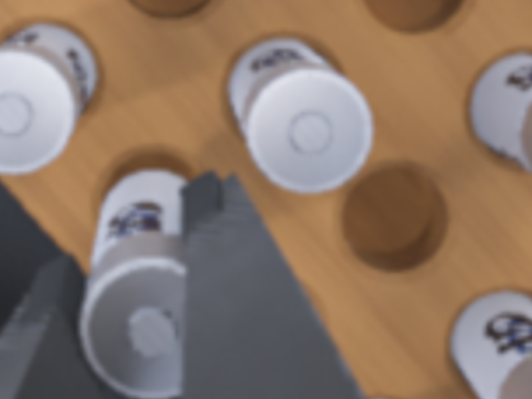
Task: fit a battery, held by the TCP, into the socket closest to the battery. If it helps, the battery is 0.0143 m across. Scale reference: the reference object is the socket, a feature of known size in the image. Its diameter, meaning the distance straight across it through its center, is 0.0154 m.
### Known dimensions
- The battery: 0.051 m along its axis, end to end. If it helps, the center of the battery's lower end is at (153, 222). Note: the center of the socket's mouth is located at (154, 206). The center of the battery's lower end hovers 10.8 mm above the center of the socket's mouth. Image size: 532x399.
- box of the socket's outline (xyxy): [101, 153, 208, 259]
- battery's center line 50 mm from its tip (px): (152, 330)
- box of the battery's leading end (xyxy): [101, 170, 206, 274]
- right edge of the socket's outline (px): (208, 206)
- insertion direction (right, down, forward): [0.04, -0.10, 0.99]
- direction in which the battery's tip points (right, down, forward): [0.03, -0.10, 0.99]
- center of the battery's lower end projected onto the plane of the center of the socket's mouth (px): (154, 206)
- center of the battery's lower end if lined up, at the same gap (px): (153, 222)
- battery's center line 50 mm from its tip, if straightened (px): (148, 330)
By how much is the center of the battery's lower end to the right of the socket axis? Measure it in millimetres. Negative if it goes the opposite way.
0.0
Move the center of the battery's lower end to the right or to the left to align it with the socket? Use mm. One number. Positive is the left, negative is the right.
0.0
